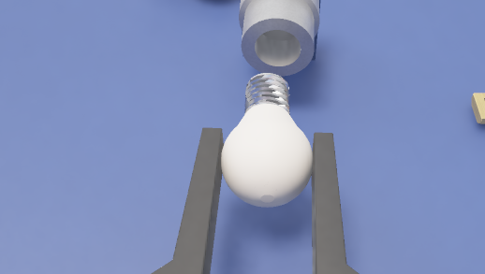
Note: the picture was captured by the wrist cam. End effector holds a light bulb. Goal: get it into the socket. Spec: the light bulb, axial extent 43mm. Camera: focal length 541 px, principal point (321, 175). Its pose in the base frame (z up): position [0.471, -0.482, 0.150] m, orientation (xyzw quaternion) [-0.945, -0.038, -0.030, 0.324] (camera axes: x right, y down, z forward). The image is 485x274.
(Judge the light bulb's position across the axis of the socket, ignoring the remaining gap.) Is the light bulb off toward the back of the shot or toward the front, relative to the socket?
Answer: Toward the back

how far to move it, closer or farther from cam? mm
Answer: closer, 1.3 mm

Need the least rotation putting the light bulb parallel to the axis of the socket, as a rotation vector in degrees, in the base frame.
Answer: [0, 0, -3]

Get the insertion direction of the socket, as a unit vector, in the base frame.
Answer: [-0.06, 1.00, 0.00]

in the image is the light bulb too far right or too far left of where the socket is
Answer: too far left

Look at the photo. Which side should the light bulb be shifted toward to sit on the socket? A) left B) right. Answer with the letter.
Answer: B

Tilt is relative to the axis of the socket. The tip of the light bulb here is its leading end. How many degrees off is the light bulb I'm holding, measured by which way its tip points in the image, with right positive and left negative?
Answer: -3°

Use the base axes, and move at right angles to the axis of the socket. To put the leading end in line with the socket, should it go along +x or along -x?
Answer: +x

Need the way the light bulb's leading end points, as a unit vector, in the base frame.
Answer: [-0.11, 0.99, 0.00]
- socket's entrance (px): (277, 48)
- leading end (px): (267, 88)
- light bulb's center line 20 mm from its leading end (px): (267, 135)
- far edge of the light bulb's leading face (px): (266, 103)
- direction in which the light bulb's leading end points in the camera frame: [-0.06, -0.79, 0.61]
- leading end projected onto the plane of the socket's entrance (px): (270, 51)
